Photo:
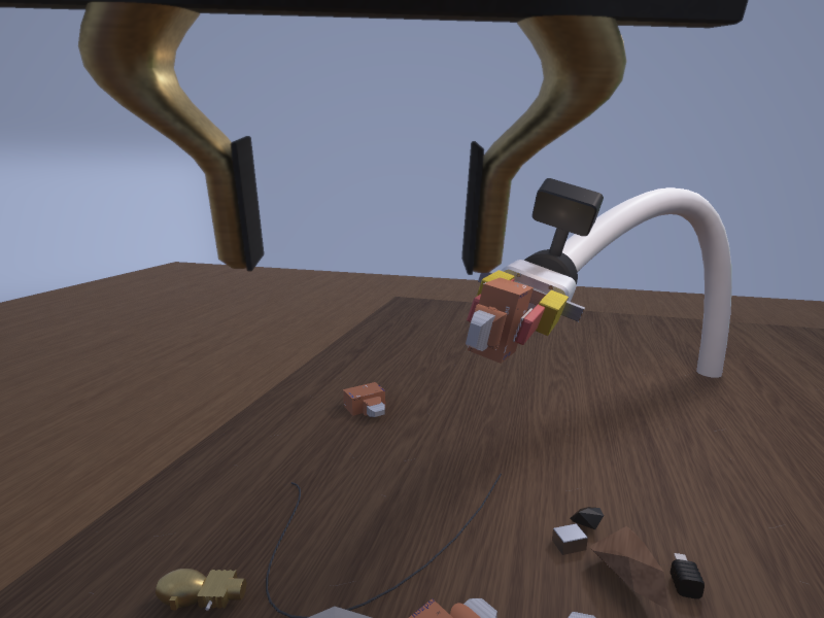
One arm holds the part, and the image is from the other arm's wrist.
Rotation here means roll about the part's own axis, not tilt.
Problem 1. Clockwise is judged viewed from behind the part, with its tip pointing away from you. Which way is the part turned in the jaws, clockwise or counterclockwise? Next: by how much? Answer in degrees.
5.3° clockwise
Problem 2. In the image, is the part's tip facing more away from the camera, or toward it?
toward
